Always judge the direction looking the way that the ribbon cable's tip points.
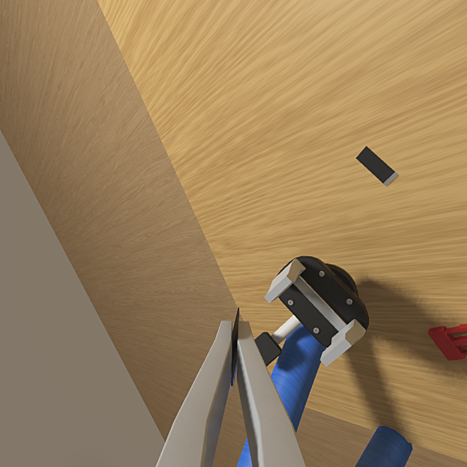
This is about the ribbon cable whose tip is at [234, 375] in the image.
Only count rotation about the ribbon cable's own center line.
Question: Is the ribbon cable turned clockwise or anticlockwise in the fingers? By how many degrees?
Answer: Clockwise, 9.6 degrees

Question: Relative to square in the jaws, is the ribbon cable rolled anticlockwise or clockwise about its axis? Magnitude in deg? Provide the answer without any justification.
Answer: Clockwise, 9.6 degrees
